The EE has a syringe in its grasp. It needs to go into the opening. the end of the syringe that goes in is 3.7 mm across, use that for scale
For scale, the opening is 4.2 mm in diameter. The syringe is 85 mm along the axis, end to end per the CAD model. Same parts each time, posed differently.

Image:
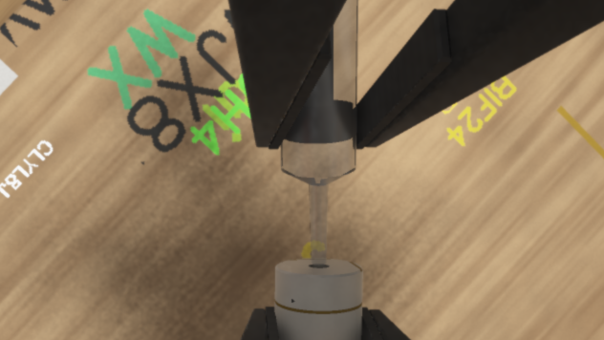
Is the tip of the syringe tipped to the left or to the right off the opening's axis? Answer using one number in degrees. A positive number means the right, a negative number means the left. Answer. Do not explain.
1
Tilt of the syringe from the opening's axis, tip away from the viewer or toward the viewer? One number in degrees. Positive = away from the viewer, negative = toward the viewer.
11
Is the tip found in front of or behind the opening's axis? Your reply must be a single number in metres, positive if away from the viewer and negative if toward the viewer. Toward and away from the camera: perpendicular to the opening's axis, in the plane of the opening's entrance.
0.0010
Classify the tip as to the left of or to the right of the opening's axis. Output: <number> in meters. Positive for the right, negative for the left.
0.0000
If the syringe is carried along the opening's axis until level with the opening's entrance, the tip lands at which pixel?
(318, 265)

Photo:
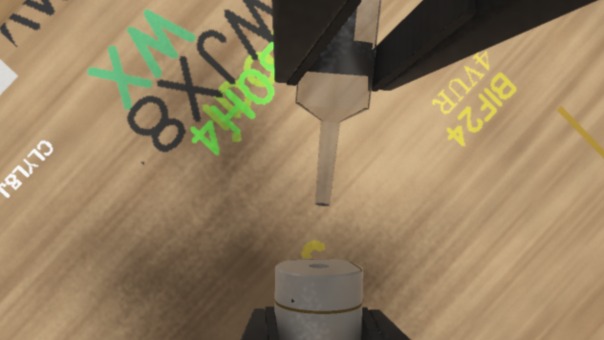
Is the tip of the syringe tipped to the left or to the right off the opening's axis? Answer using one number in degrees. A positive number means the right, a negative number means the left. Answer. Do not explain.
-5
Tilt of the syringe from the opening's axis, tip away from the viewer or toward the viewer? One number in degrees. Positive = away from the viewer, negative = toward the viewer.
6
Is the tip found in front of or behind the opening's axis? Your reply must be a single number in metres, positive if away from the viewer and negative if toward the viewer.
0.0024
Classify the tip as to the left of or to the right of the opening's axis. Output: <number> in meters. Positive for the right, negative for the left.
0.0005
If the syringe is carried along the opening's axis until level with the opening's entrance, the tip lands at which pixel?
(321, 263)

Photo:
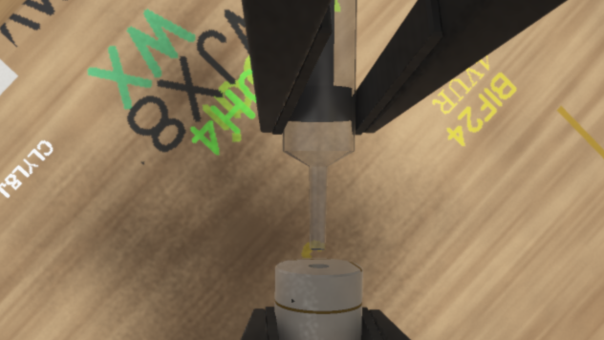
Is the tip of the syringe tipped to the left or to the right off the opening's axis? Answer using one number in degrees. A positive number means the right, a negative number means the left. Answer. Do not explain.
0
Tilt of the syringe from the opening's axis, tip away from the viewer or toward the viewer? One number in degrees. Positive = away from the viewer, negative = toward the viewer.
-2
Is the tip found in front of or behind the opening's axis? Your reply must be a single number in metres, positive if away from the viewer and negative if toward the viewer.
0.0012
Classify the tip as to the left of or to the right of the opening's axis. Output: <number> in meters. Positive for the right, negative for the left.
-0.0003
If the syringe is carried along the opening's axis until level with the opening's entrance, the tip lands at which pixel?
(317, 264)

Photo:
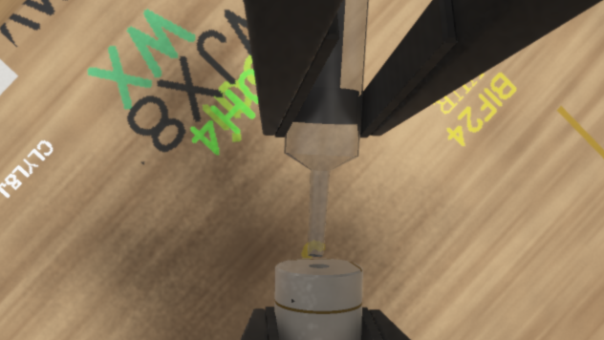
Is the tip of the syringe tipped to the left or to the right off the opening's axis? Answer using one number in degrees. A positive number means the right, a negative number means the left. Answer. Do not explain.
-2
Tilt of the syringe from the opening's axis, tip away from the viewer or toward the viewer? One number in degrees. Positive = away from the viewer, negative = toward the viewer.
-1
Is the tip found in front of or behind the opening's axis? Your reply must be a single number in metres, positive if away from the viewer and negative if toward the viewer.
-0.0026
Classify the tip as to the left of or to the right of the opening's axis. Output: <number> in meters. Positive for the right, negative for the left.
-0.0007
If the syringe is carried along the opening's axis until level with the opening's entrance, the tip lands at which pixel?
(315, 268)

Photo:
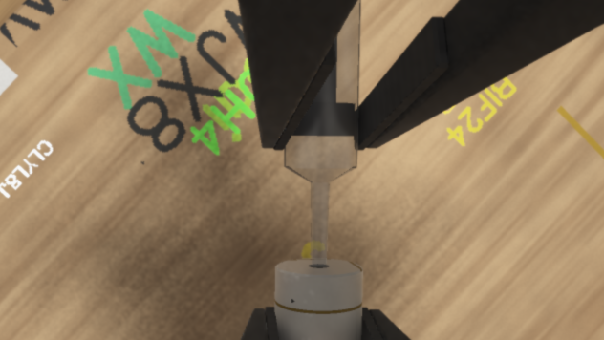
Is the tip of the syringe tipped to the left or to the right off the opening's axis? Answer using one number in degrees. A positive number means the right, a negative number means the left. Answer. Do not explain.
0
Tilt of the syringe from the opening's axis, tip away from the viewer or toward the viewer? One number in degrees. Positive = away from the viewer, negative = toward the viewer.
0
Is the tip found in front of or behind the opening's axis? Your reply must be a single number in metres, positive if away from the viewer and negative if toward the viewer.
0.0000
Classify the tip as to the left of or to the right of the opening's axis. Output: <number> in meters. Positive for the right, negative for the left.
0.0000
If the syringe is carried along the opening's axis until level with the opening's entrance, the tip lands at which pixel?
(318, 266)

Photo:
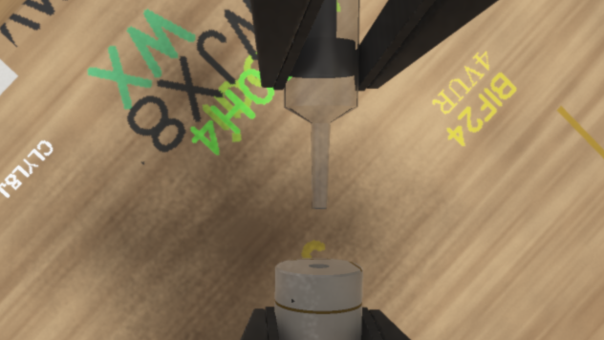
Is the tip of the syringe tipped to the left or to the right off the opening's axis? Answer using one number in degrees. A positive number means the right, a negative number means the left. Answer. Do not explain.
0
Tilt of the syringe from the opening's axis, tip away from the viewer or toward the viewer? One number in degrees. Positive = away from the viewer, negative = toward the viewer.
0
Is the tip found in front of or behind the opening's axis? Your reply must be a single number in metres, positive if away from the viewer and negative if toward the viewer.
-0.0001
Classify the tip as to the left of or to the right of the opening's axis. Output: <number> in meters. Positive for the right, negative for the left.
0.0000
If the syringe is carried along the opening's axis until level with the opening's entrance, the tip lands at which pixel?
(318, 266)

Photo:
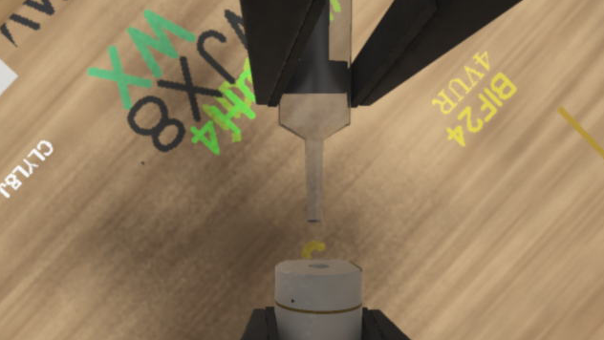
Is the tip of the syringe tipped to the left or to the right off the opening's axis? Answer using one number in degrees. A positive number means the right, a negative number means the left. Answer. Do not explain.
1
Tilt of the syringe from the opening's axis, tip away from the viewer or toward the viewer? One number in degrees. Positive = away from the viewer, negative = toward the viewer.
4
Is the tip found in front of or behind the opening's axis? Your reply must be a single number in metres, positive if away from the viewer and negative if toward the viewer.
0.0047
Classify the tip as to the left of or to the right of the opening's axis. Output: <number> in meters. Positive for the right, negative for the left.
-0.0011
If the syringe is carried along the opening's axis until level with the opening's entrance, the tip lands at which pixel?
(313, 261)

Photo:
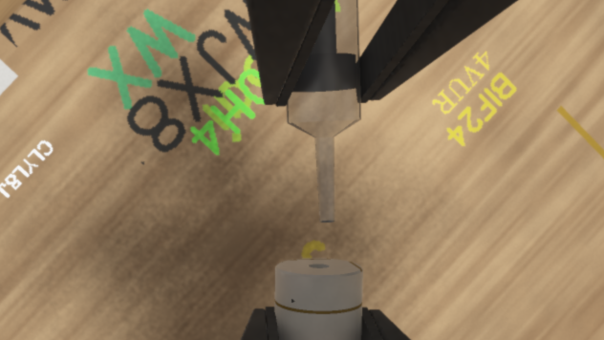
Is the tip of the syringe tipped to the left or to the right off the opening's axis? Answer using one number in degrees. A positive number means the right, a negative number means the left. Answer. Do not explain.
3
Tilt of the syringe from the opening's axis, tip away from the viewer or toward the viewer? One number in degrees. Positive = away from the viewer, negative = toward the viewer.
1
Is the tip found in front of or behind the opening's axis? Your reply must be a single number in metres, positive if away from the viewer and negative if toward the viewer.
0.0004
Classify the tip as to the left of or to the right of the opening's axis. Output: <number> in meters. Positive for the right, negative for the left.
0.0015
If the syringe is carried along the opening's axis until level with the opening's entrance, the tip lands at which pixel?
(326, 265)
